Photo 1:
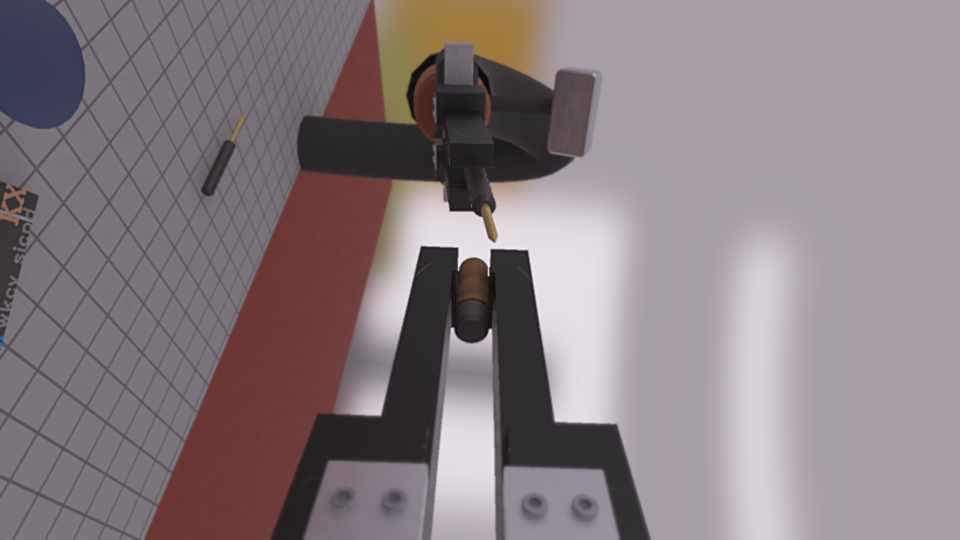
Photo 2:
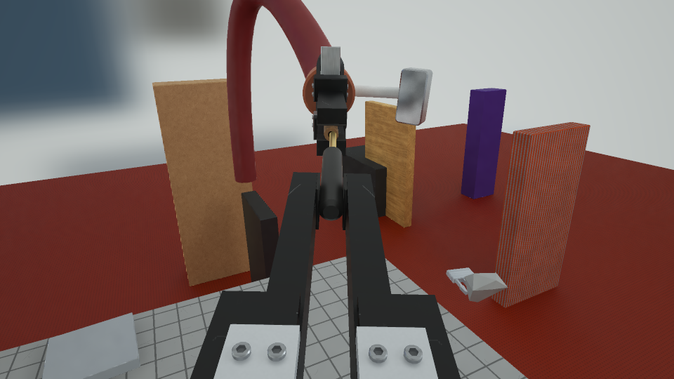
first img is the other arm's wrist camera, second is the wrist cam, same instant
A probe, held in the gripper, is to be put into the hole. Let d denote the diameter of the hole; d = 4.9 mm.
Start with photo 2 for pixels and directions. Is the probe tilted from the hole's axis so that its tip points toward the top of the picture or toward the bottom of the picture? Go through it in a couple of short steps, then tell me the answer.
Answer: Tip at [333, 131]
50 mm back along its center line: [332, 163]
If it were straight, that would be at [334, 154]
The difference has a component of 9.2 px toward the bottom of the picture
At about 1.76 px/mm, that's 9.2 / 1.76 = 5.2 mm
Its back end leans asin(5.2 / 50) = 6° that way, so its tip points toward the top of the picture
Answer: Up
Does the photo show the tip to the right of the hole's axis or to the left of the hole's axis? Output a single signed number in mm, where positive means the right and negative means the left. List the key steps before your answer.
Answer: Tip at [333, 131], hole at [331, 134]
Gap along the axis ≈ 20.4 mm
Pushed straight in, it lands at [332, 124]
Its miss has a component of 1.2 px to the right
Scale that way ≈ 1.4 px/mm
Offset = 1.2 / 1.4 = 0.9 mm
Answer: +0.9
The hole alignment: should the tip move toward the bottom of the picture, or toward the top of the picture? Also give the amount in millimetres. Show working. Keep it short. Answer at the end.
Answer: Tip at [333, 131], hole at [331, 134]
Gap along the axis ≈ 20.4 mm
Pushed straight in, it lands at [332, 124]
Its miss has a component of 10.5 px toward the top of the picture
Scale that way ≈ 1.38 px/mm
Offset = 10.5 / 1.38 = 7.6 mm
Answer: Down, 7.6 mm
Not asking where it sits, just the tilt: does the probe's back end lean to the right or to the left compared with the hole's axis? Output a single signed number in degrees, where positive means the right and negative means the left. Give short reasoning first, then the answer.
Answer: Tip at [333, 131]
50 mm back along its center line: [332, 163]
If it were straight, that would be at [334, 154]
The difference has a component of 2.8 px to the left
At about 1.85 px/mm, that's 2.8 / 1.85 = 1.5 mm
Its back end leans asin(1.5 / 50) = 2° that way, so its tip points to the right
Answer: -2
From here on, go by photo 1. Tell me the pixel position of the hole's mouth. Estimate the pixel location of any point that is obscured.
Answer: [473, 269]
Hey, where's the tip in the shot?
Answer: [494, 242]
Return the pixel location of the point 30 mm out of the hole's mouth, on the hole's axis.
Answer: [475, 232]
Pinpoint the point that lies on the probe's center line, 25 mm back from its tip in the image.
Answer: [487, 218]
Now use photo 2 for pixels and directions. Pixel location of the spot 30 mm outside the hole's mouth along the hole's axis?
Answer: [332, 146]
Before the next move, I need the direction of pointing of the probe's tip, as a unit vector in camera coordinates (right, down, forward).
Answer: [0.00, -0.48, 0.88]
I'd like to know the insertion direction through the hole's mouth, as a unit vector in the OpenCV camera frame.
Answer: [-0.03, -0.38, 0.92]
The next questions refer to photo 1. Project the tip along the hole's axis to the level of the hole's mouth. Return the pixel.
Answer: [495, 268]
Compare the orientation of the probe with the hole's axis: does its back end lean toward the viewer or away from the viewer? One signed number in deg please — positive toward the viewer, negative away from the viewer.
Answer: -1
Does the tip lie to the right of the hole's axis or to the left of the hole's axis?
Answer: Right
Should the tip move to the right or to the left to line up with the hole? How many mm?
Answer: Left, 7.7 mm
